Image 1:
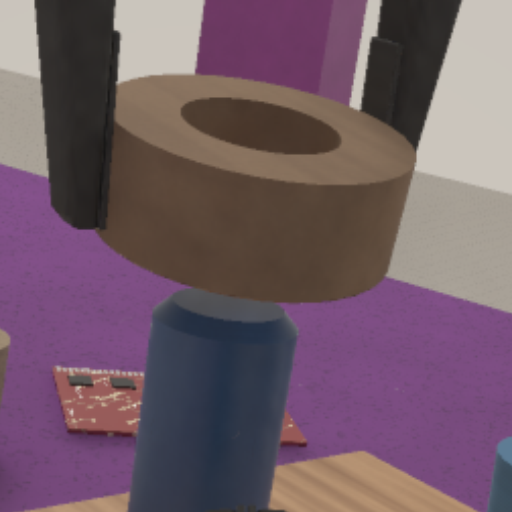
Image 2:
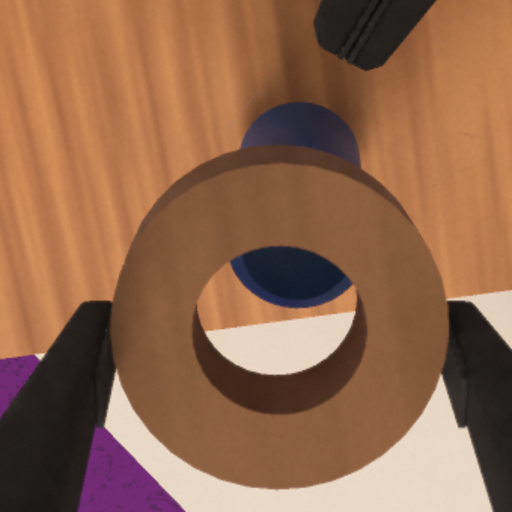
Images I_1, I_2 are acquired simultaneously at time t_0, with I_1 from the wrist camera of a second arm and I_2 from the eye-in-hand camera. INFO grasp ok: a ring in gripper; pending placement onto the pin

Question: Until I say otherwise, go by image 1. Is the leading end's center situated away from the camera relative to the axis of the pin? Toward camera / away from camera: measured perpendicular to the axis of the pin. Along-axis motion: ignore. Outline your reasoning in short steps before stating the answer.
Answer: Image 1: leading end at (239, 237), pin at (228, 304)
Image 2: leading end at (276, 298), pin at (297, 248)
Let g be the gap along the axis, d the offset away from image 1's camera, and s the offset to the right in image 1
s ≈ 0.2 mm
In image 1 it looks 7.5 mm out along the axis: 0.97 g + 0.26 d = 7.5
In image 2 it looks 5.5 mm out along the axis: 0.37 g + 0.79 d - 0.49 s = 5.5
Solving: g = 6.7 mm, d = 4.0 mm
Final answer: yes
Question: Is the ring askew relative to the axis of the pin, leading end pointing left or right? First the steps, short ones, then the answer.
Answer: Leading end at (239, 237)
10 mm back along its center line: (256, 151)
If it were straight, that would be at (252, 147)
The difference has a component of 3.9 px right
At about 9.23 px/mm, that's 3.9 / 9.23 = 0.4 mm
Its rear end leans asin(0.4 / 10) = 2° that way, so its leading end points left
Final answer: left
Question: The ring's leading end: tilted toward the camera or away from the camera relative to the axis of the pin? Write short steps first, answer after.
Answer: Leading end at (239, 237)
10 mm back along its center line: (256, 151)
If it were straight, that would be at (252, 147)
The difference has a component of 2.2 px toward the camera
At about 1.46 px/mm, that's 2.2 / 1.46 = 1.5 mm
Its rear end leans asin(1.5 / 10) = 9° that way, so its leading end points away from the camera
Final answer: away
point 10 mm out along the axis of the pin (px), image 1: (241, 215)
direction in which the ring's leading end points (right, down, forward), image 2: [0.00, -0.24, 0.97]
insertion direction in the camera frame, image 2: [0.04, -0.39, 0.92]
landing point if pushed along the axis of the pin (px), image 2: (277, 274)
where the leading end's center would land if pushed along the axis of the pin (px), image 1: (230, 295)
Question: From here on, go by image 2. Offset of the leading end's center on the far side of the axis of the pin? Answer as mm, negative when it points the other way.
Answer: 3.3
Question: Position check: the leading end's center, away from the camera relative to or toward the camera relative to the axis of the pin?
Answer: away
